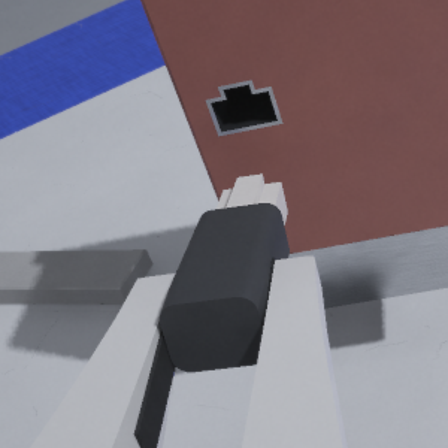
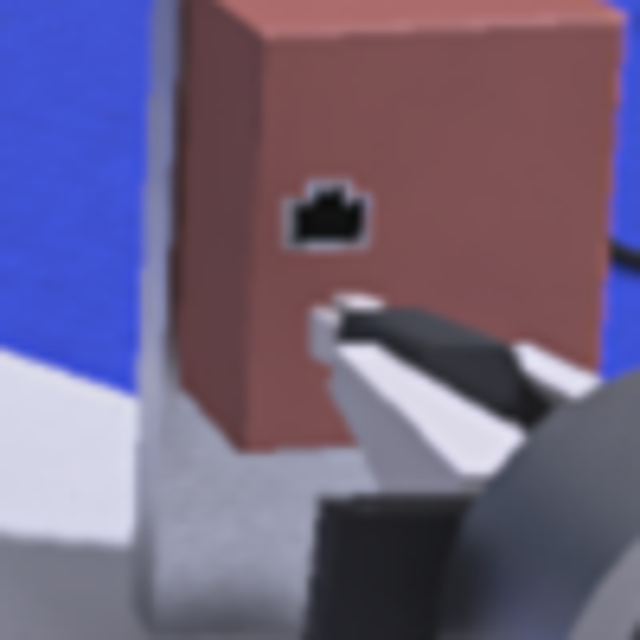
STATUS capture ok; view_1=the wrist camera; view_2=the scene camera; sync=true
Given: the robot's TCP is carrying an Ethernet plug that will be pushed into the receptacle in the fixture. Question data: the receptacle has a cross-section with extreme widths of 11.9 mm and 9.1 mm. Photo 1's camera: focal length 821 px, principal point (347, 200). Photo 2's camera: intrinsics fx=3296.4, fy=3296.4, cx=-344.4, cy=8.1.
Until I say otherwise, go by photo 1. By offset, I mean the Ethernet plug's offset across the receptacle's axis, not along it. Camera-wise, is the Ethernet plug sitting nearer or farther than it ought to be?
farther

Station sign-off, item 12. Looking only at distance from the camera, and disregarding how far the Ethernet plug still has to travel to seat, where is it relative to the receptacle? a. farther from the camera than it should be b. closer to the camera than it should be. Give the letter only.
a

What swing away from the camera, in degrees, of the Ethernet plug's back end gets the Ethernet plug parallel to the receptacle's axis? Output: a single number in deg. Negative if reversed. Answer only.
9

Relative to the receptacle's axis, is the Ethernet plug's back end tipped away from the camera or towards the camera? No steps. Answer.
towards

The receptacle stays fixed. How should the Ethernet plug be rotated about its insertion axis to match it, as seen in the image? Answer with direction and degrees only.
counterclockwise 3 degrees

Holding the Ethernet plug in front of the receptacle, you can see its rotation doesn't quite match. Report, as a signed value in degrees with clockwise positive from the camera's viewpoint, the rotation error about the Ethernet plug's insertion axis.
+3 degrees
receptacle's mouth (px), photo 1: (244, 111)
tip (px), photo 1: (256, 200)
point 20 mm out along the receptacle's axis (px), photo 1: (232, 166)
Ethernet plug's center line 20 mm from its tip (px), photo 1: (240, 248)
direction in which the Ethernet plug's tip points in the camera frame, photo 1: [0.03, -0.43, 0.90]
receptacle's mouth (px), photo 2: (327, 222)
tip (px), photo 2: (345, 332)
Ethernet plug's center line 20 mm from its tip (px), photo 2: (396, 355)
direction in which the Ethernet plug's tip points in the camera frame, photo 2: [-0.17, -0.07, 0.98]
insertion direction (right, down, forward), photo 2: [-0.16, -0.24, 0.96]
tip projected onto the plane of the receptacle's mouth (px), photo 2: (318, 307)
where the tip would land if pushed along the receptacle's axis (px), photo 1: (261, 169)
